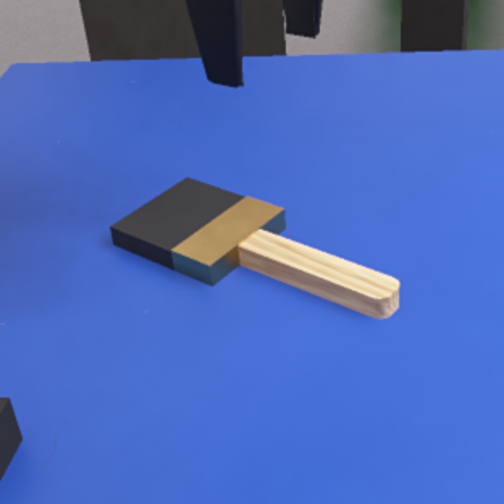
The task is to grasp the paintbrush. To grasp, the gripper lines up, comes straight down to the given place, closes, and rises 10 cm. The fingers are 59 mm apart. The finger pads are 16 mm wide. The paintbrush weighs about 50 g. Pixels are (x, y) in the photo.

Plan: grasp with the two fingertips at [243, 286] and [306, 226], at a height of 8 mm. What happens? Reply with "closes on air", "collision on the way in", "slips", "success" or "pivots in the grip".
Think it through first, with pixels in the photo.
Way in: clear.
The fingers overlap it by 4 mm from their tips.
Width at the pads: 18 mm
Once gripped, the pads press on it head-on.
Weight: about 50 g
Center of mass: [235, 241], 28 mm horizontally from the middle of where it's gripped
The pads can hold that.
Answer: success
